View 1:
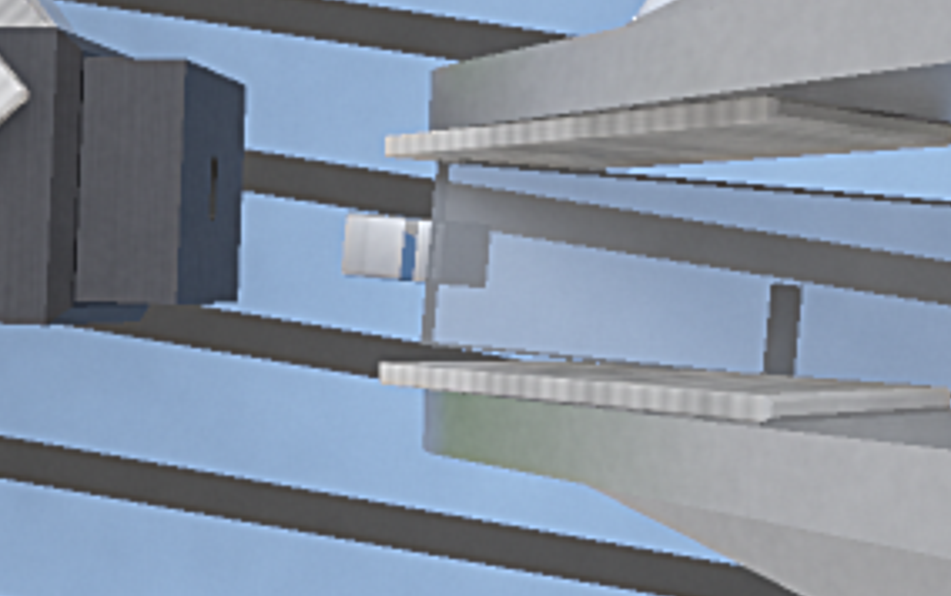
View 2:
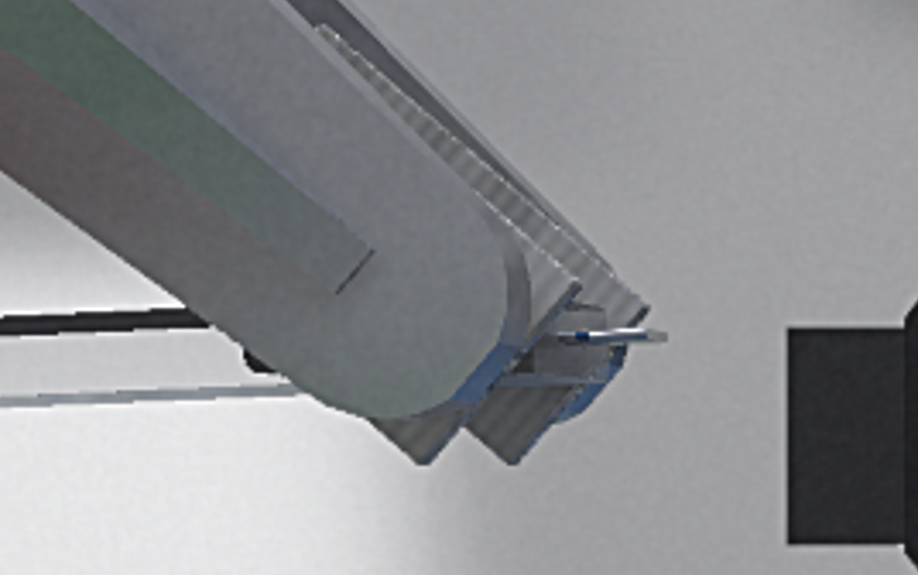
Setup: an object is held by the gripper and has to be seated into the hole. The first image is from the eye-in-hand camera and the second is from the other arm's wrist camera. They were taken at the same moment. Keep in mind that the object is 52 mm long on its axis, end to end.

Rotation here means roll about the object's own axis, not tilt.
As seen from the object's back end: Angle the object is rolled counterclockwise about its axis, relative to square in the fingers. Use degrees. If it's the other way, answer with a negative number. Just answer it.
0
